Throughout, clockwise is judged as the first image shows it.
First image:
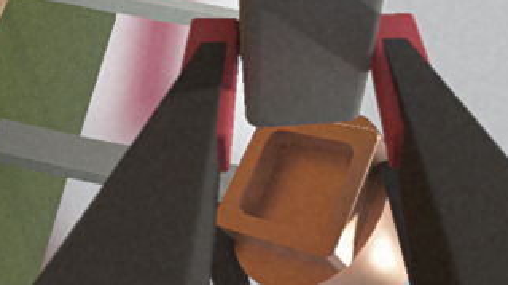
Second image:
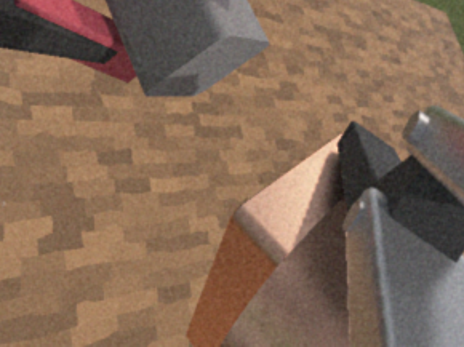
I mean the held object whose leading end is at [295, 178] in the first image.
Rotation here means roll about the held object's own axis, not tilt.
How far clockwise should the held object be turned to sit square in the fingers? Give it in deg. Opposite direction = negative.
-29

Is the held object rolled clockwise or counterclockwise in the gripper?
Clockwise
